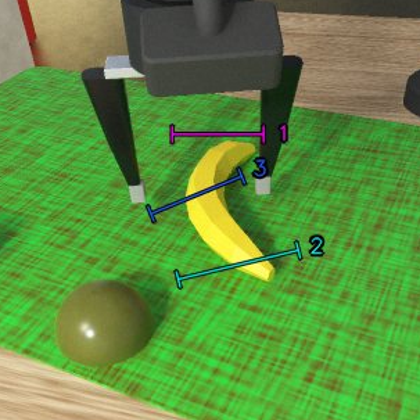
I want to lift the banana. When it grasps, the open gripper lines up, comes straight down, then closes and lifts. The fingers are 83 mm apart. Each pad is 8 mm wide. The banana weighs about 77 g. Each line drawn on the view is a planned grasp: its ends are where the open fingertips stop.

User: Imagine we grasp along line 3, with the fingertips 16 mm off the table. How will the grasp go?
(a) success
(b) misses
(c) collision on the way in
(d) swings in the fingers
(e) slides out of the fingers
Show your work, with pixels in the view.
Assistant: Open fingertips: (150, 213) and (241, 176)
Way in: clear.
The fingers overlap it by 10 mm from their tips.
They meet a corner or a slope.
That's too steep for friction to hold.
Answer: e
